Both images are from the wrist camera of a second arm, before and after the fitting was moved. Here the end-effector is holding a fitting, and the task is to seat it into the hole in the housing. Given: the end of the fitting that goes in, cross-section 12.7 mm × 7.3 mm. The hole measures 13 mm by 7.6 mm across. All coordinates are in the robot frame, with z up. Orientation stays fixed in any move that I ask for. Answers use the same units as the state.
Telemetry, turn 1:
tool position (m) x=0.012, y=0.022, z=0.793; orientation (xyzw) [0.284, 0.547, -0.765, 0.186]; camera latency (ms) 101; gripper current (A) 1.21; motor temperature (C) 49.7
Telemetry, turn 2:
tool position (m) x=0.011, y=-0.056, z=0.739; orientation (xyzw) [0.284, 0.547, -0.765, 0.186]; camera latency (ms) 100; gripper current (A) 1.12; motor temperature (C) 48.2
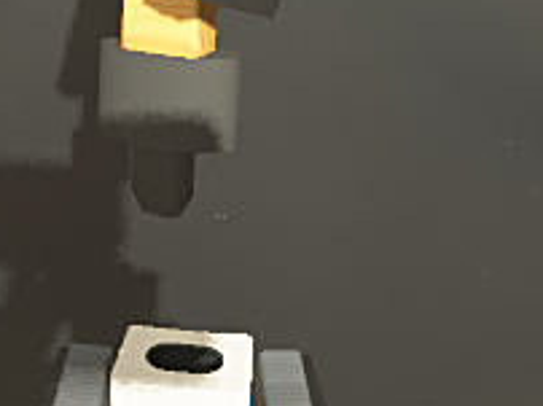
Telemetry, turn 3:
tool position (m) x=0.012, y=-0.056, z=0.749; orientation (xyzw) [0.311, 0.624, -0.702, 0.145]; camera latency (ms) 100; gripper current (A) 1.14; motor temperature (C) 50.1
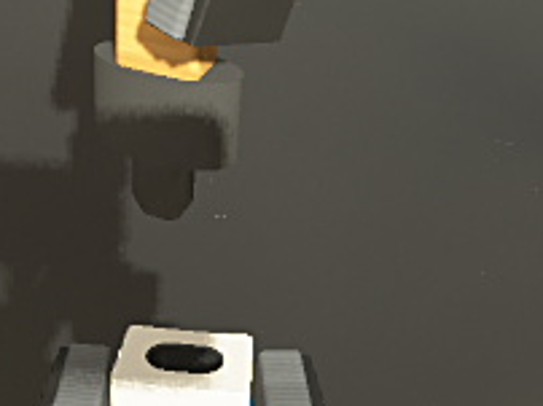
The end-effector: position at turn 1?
x=0.012, y=0.022, z=0.793

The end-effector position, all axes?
x=0.012, y=-0.056, z=0.749
